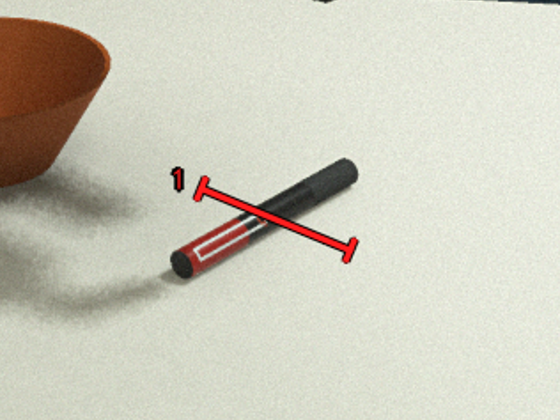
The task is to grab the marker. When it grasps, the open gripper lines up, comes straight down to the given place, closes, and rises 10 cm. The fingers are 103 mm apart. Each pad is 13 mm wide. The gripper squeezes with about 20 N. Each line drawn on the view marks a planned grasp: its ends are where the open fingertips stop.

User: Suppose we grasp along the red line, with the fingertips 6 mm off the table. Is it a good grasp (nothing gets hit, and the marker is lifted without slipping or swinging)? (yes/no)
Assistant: yes
